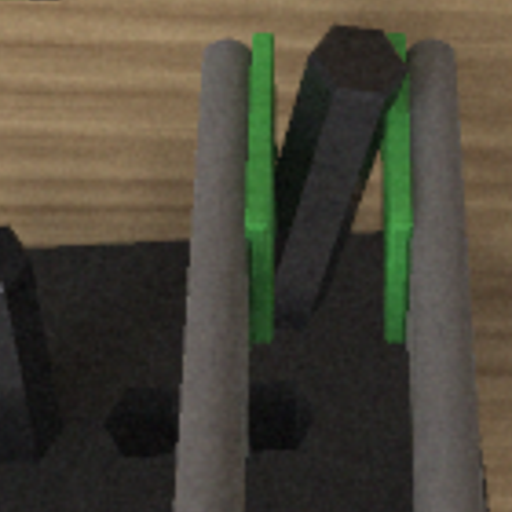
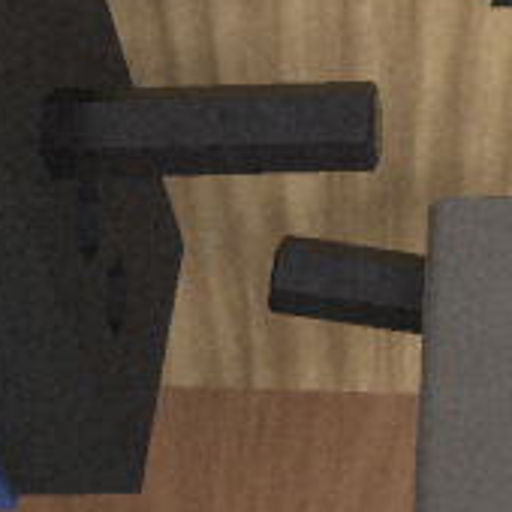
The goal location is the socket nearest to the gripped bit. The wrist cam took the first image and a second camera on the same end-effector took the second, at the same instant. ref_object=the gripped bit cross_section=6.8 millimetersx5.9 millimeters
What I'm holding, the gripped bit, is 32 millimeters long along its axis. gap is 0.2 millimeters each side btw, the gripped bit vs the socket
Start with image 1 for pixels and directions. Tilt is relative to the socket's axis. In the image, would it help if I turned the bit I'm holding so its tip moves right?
Yes

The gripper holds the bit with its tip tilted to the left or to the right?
The tip is tilted to the left.

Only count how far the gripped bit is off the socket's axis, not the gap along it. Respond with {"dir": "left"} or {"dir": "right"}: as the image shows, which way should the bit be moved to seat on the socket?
{"dir": "left"}

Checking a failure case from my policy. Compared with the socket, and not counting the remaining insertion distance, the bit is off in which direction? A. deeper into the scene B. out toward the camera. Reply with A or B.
A

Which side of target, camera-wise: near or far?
Far.

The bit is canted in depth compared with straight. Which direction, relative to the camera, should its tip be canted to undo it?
Toward the camera

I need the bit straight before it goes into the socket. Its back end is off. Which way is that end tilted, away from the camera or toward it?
Toward the camera.

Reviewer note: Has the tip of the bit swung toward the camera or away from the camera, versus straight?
The tip has swung 5° away from the camera.
